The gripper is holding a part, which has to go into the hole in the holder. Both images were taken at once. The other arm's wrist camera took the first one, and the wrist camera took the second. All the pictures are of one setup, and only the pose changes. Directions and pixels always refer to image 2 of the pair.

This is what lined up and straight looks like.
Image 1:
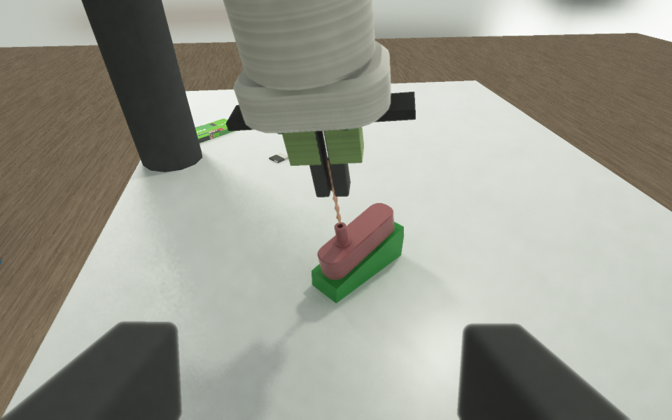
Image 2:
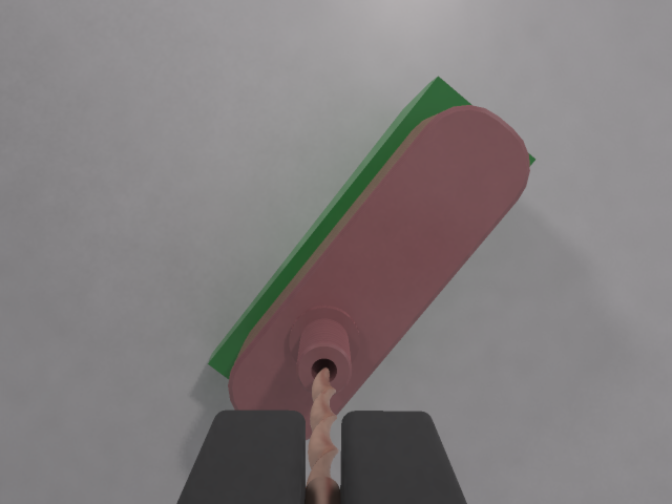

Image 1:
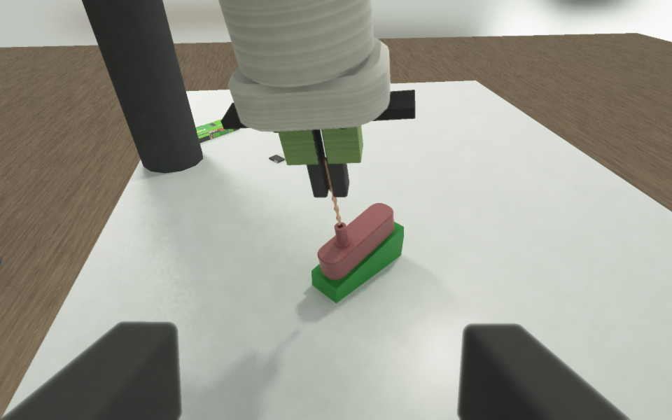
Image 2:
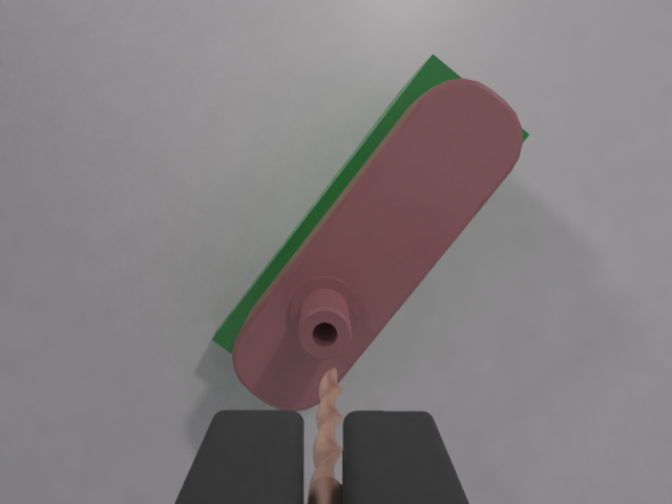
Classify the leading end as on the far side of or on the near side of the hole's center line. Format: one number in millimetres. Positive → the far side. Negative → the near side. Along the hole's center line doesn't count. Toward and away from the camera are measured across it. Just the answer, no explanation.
4.6
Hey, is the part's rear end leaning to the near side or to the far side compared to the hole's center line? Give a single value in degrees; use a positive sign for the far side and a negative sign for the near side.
0
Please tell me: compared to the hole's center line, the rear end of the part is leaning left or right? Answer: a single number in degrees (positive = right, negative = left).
-2
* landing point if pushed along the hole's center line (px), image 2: x=331, y=362
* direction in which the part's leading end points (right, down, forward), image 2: [0.01, -0.15, 0.99]
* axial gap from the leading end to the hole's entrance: 7.1 mm

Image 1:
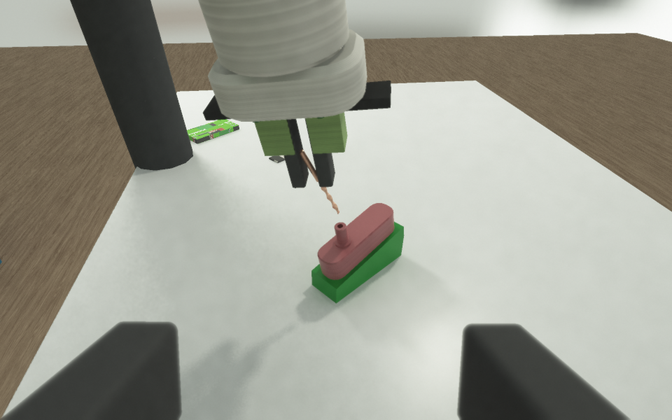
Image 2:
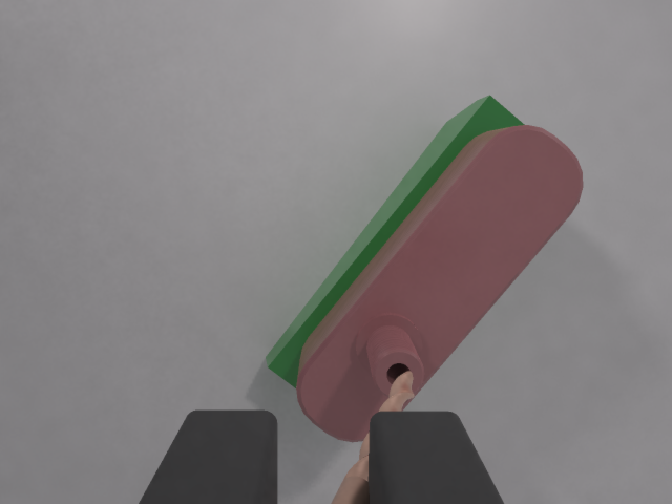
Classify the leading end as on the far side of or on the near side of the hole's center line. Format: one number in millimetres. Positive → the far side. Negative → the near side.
-2.8
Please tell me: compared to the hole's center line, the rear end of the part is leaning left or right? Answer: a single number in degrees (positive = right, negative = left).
-16
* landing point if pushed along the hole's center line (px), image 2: x=398, y=358
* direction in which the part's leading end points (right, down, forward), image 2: [0.28, -0.14, 0.95]
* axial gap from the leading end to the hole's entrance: 10.6 mm

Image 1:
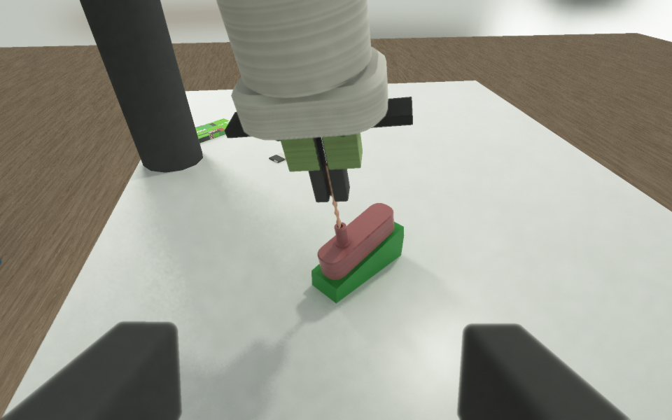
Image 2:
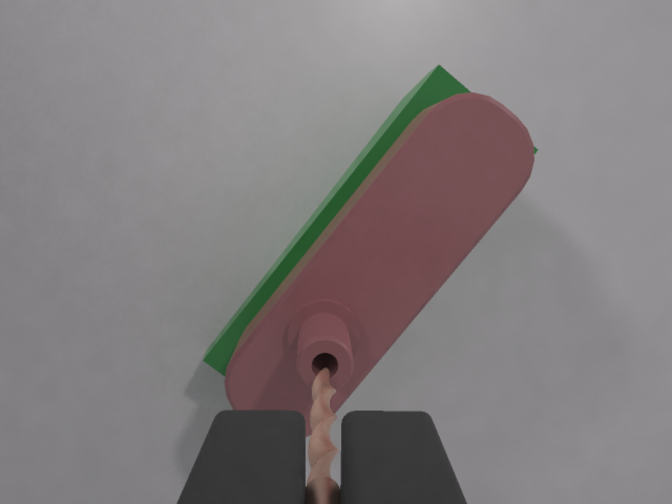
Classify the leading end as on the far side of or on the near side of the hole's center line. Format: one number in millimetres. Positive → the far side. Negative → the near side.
1.8
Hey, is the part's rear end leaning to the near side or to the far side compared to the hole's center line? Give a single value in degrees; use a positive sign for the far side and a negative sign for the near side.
0
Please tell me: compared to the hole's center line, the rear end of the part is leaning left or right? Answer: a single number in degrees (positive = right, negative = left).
-1
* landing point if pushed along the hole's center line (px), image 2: x=324, y=377
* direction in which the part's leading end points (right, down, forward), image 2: [-0.02, -0.15, 0.99]
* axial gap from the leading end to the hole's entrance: 0.5 mm
